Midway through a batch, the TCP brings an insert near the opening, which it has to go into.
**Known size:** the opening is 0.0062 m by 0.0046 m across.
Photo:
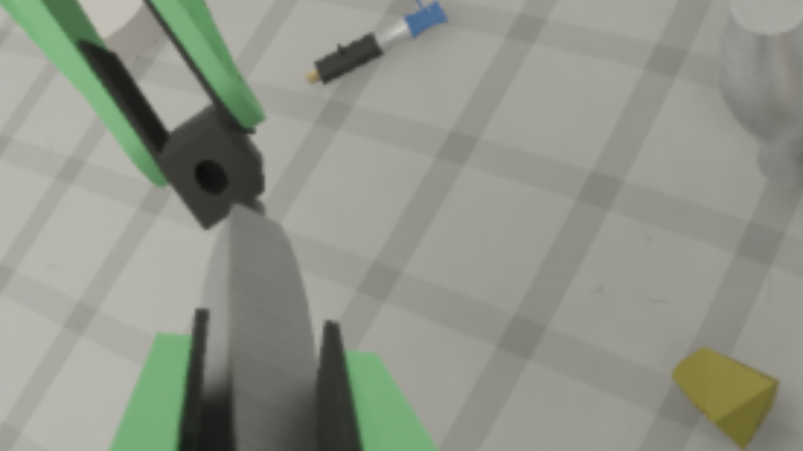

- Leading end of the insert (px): [247, 207]
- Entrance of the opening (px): [211, 177]
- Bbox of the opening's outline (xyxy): [194, 159, 227, 195]
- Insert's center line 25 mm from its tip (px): [250, 262]
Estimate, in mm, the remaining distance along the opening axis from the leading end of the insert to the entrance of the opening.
Hard to tell from nearly end-on: about 0 to 18 mm. A look from the side would help.
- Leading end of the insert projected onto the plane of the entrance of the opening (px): [247, 203]
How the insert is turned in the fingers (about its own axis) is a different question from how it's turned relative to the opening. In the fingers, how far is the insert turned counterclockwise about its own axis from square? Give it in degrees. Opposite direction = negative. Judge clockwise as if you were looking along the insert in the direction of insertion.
-21
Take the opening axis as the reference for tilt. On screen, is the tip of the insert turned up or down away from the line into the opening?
up
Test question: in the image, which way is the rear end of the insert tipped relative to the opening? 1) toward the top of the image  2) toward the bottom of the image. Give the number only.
2
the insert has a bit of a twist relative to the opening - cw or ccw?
ccw
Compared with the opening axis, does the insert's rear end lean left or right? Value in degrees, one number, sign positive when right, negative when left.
1
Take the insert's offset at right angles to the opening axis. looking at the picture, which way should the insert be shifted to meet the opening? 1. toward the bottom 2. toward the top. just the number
2
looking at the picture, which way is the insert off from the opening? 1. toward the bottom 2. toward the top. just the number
1
